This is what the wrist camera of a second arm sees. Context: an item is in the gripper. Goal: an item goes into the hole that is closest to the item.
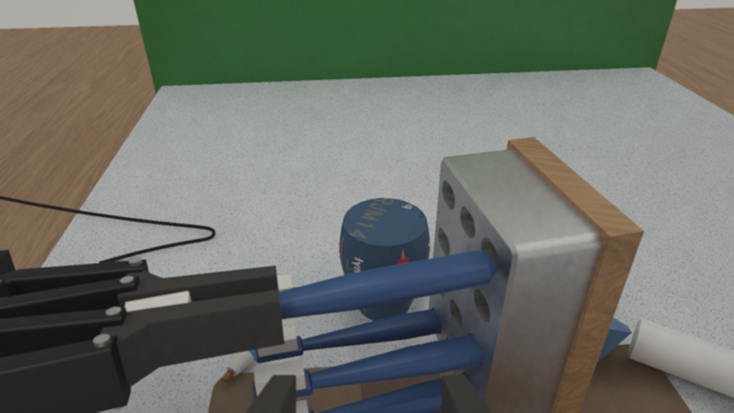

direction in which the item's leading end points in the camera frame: [0.97, -0.15, 0.20]
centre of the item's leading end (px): (491, 265)
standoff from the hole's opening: 2.2 mm
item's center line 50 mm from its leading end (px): (372, 287)
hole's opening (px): (489, 254)
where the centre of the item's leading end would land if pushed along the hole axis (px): (496, 264)
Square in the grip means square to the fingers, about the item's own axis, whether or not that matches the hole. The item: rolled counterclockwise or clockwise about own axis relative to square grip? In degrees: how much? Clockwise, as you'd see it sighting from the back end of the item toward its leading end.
clockwise, 11.3°
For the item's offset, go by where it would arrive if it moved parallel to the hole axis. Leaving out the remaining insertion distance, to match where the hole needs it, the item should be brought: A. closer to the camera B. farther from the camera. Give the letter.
B
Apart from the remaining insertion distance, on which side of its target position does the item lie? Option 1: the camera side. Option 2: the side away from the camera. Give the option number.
1
